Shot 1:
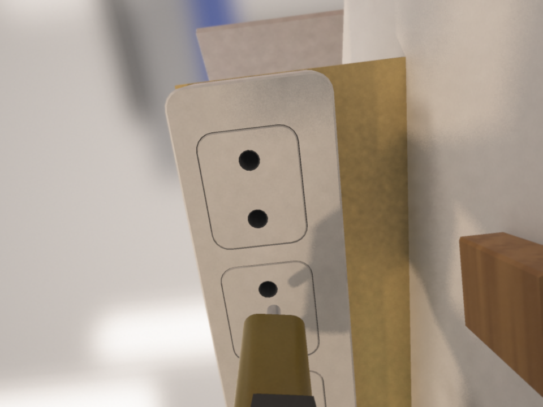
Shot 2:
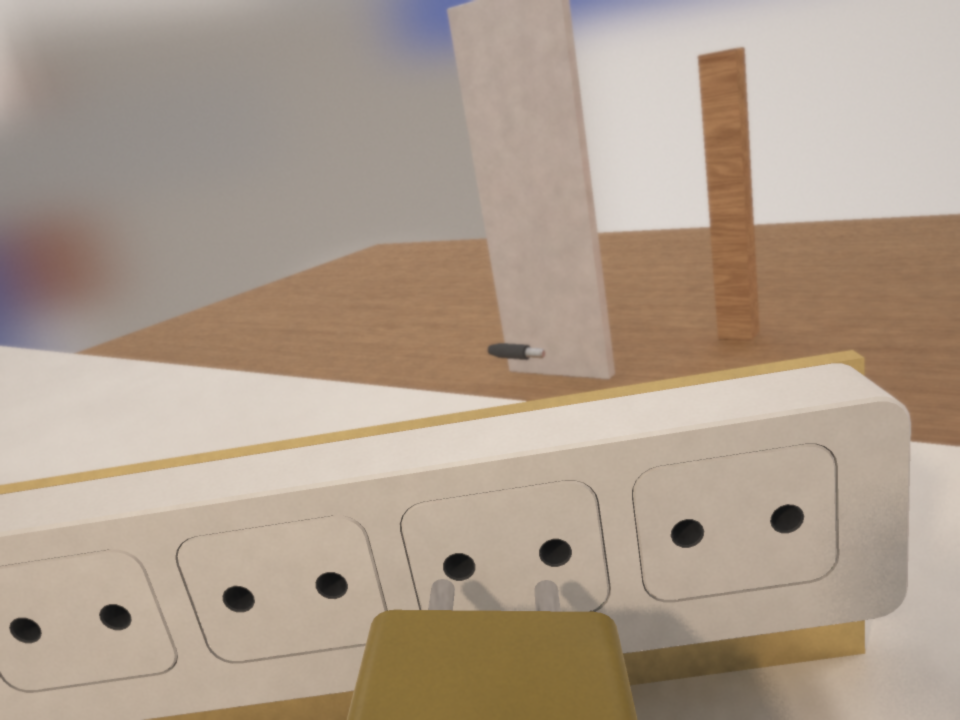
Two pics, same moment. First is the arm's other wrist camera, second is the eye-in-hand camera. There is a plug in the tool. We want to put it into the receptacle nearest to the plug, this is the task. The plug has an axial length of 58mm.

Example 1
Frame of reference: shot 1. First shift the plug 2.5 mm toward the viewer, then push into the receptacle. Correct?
No. Roll the plug 10° anticlockwise, as seen from its back end. Then make that move, and push it straight in.
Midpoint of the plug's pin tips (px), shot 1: (272, 334)
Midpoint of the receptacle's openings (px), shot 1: (271, 313)
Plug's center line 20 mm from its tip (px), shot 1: (271, 380)
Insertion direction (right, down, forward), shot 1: [0.00, -0.33, 0.95]
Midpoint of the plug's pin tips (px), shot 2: (494, 587)
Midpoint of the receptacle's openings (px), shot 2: (507, 559)
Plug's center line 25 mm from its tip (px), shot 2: (492, 691)
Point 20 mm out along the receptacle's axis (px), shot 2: (509, 630)
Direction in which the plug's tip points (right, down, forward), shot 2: [0.02, -0.33, 0.94]
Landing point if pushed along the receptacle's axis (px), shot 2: (494, 562)
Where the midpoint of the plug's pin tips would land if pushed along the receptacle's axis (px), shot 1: (272, 319)
